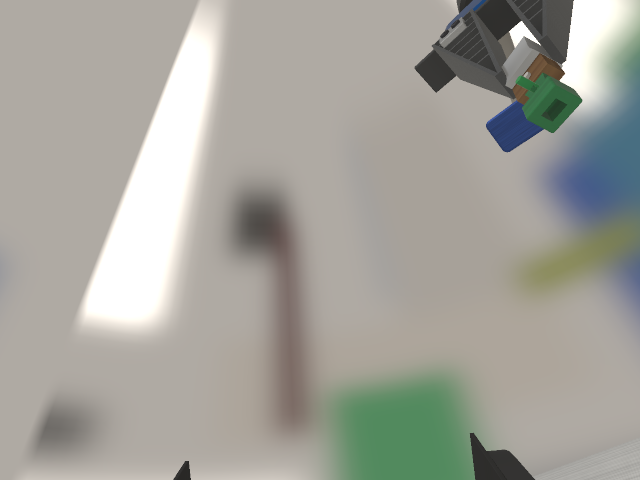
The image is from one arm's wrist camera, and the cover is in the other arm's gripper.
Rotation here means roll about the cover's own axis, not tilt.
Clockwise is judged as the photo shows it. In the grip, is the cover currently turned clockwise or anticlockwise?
Anticlockwise

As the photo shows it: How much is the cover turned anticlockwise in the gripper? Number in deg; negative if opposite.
+19

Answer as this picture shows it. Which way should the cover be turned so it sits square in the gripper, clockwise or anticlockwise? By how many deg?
Clockwise, 19°
